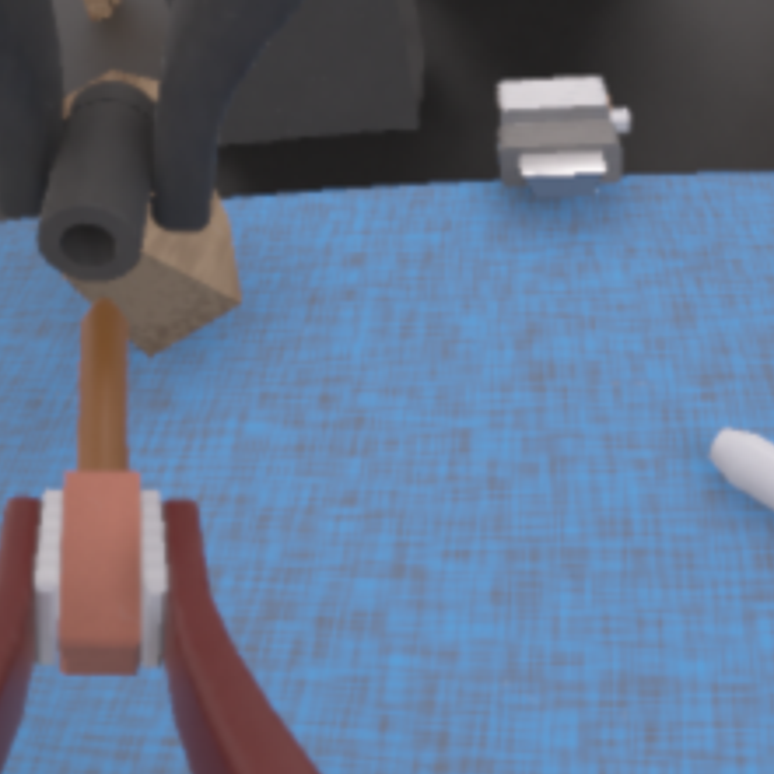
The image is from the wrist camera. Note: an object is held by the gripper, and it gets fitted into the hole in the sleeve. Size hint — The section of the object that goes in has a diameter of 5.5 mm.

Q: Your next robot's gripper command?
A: Tilt the object's back end 7.0° to the left, pivoting on its tip. Shift the object 3.1 mm to the left and 8.6 mm toward the viewer. Then slide it straight in.
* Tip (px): [104, 304]
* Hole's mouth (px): [88, 245]
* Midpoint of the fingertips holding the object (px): [101, 526]
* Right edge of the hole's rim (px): [117, 251]

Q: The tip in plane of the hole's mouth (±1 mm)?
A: Yes
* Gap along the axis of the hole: 0.3 mm
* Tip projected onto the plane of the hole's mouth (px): [104, 302]
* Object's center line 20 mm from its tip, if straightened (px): [80, 434]
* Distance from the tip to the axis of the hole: 9.2 mm
